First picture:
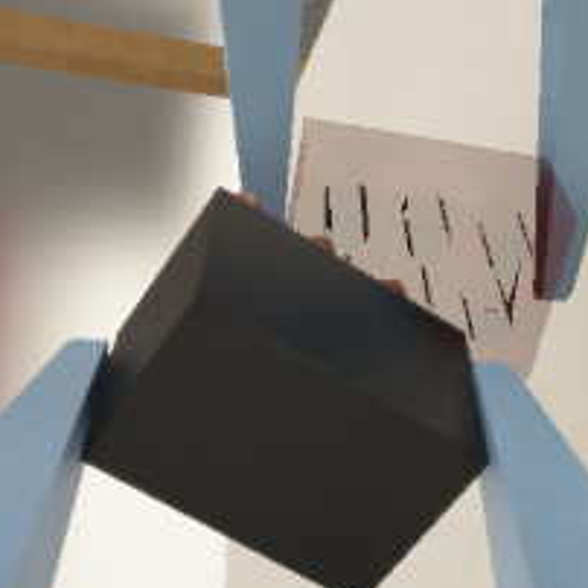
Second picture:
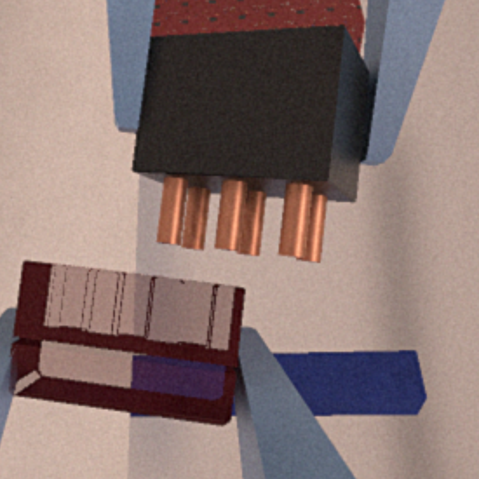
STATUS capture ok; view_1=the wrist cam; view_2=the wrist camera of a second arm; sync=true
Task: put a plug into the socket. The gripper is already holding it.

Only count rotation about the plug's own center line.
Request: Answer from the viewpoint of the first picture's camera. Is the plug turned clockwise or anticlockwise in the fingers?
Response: clockwise
